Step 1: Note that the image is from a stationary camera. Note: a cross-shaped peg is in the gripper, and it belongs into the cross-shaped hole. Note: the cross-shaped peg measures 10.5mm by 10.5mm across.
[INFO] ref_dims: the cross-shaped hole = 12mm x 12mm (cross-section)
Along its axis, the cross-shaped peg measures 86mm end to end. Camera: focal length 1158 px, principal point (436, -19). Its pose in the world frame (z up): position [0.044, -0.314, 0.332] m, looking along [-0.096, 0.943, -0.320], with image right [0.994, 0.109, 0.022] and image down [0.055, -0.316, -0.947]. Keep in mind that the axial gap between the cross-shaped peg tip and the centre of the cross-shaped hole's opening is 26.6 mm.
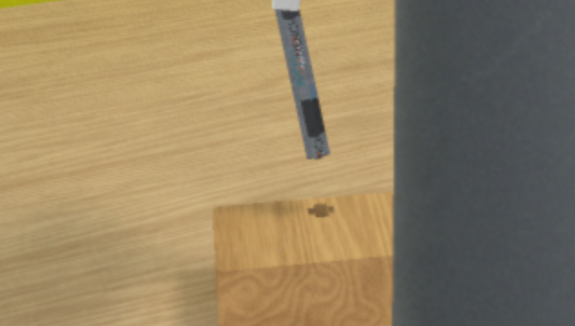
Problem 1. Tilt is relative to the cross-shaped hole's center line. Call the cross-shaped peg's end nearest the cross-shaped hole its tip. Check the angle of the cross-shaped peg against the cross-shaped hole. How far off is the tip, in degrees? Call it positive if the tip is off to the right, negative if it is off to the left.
+11°

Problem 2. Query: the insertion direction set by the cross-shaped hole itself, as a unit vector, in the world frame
[0.00, 0.00, -1.00]

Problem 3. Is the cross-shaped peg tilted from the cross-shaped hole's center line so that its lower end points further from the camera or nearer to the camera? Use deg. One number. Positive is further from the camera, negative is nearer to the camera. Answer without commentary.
-11

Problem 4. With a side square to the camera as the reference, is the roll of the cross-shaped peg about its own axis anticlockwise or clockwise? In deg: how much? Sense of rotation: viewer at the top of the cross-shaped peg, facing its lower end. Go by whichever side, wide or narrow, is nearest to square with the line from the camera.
Unclear from this view: somewhere between 16° clockwise and 20° anticlockwise. A closer look or another angle would help.

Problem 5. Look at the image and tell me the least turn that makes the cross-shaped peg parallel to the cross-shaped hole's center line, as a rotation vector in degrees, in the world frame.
[8, 13, 0]

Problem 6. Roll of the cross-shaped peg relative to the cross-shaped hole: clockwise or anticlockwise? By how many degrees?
Unclear from this view: probably between 26° clockwise and 10° anticlockwise. A closer look or another angle would help.

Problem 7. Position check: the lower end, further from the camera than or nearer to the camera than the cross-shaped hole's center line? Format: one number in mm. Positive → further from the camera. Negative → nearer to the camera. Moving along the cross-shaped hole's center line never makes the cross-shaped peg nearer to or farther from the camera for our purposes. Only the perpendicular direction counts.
1.0

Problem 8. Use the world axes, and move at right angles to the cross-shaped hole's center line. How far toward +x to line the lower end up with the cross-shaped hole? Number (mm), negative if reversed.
1.1
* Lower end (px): (318, 156)
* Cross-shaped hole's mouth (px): (321, 210)
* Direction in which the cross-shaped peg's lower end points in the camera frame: [0.19, 0.97, 0.15]
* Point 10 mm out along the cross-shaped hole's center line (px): (321, 190)
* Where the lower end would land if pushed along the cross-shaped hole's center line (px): (319, 209)
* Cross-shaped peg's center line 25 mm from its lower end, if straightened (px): (318, 104)
